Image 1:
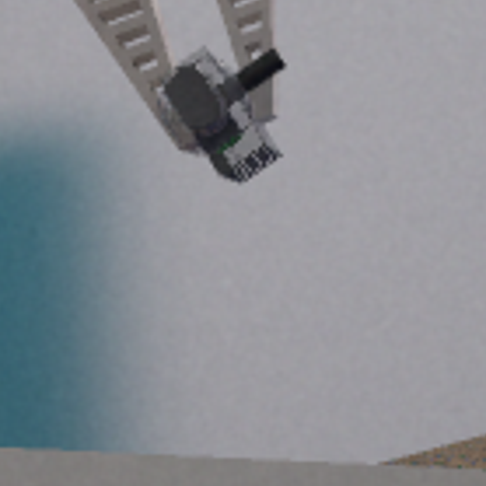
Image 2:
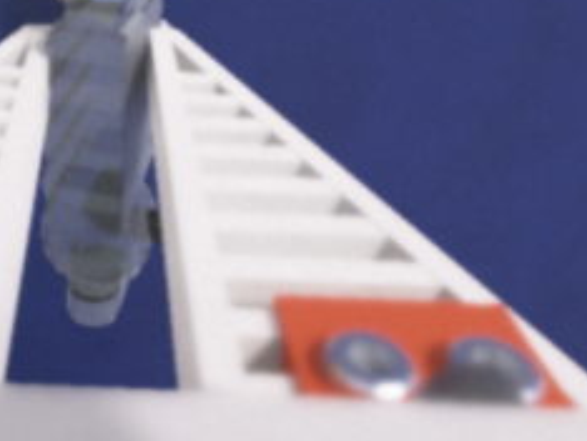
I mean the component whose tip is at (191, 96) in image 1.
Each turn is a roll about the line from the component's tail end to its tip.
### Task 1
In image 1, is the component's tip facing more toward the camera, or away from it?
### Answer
Toward
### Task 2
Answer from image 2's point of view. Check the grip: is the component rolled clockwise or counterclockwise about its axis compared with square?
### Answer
Clockwise
